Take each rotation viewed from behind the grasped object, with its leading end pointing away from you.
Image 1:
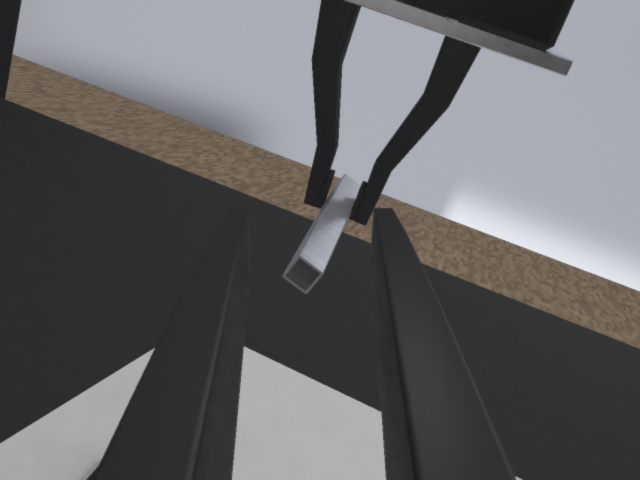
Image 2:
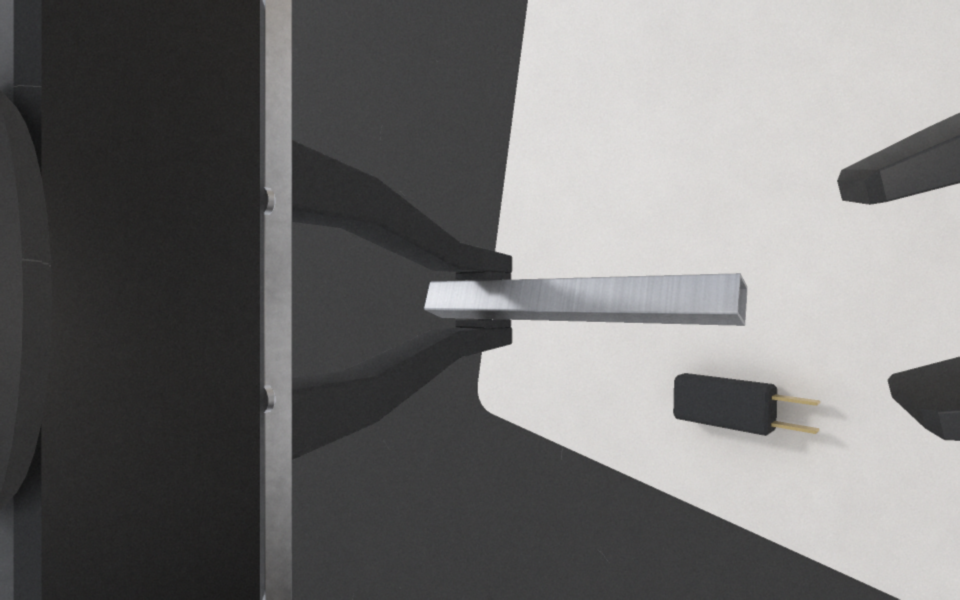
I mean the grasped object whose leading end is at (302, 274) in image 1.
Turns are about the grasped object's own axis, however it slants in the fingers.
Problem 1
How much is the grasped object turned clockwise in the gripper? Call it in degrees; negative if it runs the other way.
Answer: -18

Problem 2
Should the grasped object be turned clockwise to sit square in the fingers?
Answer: Yes
